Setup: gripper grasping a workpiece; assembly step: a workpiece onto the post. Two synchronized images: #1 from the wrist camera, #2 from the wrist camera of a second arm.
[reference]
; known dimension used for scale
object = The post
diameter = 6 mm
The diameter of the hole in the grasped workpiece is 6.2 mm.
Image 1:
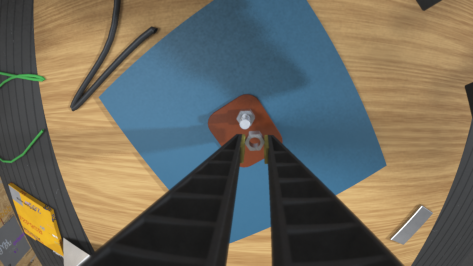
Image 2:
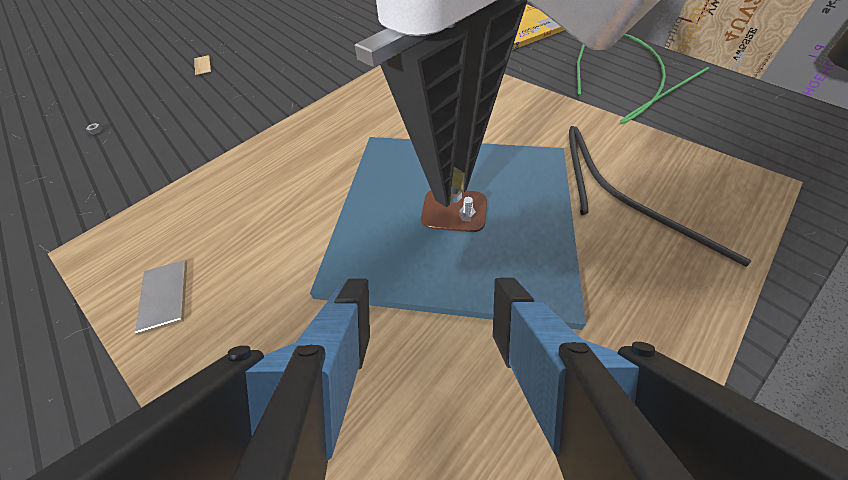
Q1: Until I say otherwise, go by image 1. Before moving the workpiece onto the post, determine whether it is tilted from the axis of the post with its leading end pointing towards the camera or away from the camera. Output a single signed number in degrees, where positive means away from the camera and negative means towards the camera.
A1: -3
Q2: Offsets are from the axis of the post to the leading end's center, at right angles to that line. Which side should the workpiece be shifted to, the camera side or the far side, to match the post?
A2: The camera side, 7.3 mm.
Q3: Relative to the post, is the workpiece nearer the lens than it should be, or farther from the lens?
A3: Farther
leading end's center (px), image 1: (254, 138)
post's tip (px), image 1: (244, 124)
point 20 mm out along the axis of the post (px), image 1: (242, 138)
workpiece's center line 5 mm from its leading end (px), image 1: (254, 142)
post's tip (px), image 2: (468, 199)
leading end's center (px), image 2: (453, 197)
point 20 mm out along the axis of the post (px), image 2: (469, 176)
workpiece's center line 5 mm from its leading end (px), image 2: (453, 191)
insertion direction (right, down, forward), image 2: [0.04, 0.61, 0.79]
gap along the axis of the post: 1.5 mm
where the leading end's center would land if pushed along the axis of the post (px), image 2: (453, 199)
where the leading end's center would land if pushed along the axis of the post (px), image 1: (254, 137)
